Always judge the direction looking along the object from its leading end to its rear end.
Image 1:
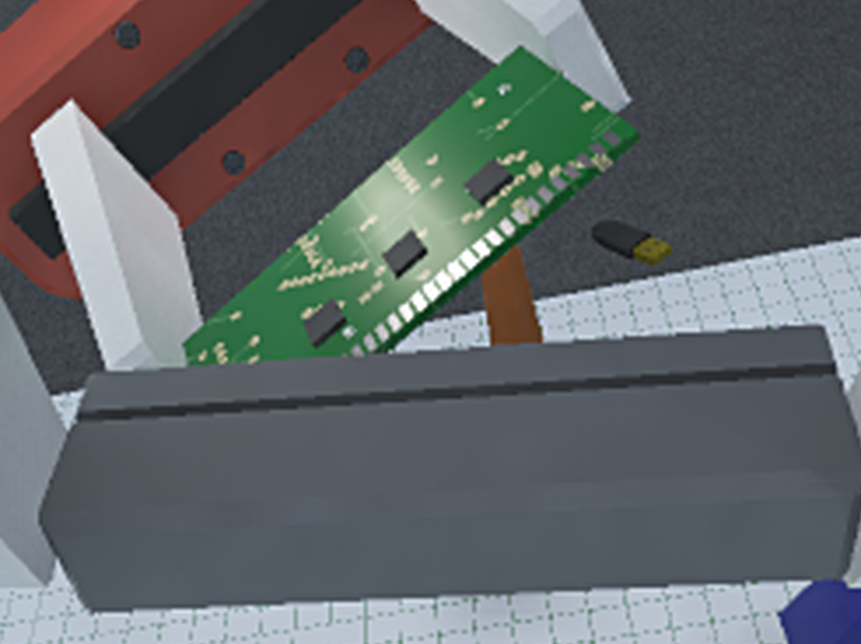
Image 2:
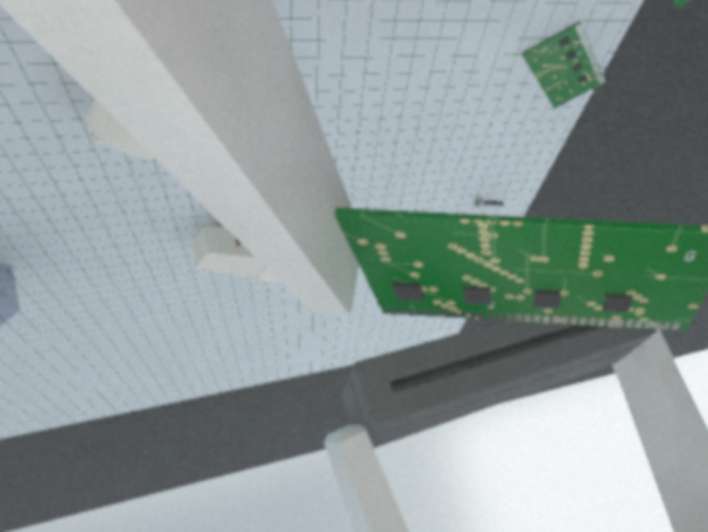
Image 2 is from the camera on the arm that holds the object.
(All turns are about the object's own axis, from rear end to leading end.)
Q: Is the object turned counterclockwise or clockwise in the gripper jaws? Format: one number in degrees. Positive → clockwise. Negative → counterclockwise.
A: -3
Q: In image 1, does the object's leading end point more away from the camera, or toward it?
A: toward
